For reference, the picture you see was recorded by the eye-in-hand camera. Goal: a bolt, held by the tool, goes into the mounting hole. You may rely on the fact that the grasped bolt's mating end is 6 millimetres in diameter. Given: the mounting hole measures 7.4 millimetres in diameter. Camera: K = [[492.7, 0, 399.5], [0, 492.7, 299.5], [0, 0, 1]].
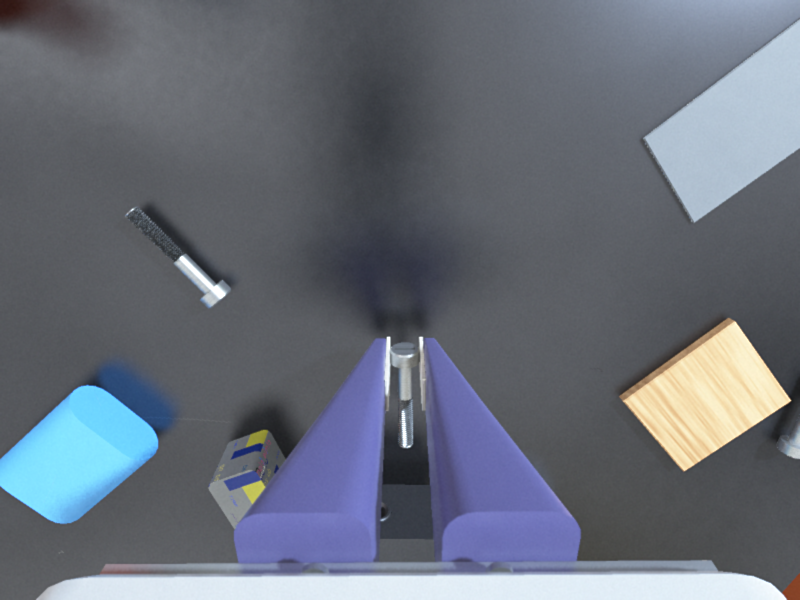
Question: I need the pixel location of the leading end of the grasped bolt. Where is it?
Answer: (405, 443)
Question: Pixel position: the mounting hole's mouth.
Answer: (376, 509)
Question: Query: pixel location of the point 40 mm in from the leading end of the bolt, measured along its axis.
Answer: (404, 358)
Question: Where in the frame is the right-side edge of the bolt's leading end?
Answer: (412, 443)
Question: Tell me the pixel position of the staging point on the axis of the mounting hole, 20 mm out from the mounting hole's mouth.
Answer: (378, 470)
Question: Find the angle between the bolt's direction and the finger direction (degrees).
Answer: 90 degrees
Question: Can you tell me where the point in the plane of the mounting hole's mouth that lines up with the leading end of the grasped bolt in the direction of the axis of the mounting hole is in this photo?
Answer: (402, 498)
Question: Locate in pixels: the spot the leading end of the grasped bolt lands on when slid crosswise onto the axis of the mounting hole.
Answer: (379, 453)
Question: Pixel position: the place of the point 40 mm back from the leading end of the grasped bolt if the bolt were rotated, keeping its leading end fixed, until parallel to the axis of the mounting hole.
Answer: (411, 355)
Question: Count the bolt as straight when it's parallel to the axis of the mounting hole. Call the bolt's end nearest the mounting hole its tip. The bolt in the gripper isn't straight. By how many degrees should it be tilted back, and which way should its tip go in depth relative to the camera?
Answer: 3°, tip toward the camera
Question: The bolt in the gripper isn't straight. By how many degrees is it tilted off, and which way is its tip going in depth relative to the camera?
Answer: 3°, tip away from the camera
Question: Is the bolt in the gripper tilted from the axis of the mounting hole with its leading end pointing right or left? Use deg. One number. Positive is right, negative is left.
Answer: 3
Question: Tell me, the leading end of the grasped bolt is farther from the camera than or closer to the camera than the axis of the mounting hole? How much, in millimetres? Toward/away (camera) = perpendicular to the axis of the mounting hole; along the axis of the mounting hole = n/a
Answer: farther, 7.4 mm
